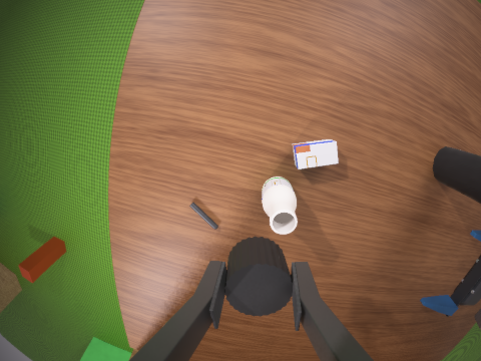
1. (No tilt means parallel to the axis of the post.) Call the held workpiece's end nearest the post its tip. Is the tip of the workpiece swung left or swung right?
It's swung left.
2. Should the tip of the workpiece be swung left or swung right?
It should be swung right.
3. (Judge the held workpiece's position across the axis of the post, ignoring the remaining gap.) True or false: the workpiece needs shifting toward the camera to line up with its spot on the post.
False
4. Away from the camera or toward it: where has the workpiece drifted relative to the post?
Toward it
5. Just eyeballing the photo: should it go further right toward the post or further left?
It should go further right.
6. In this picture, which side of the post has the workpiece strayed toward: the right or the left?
It has strayed toward the left.
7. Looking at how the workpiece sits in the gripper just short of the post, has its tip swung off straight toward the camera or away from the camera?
Its tip has swung 3.5° away from the camera.
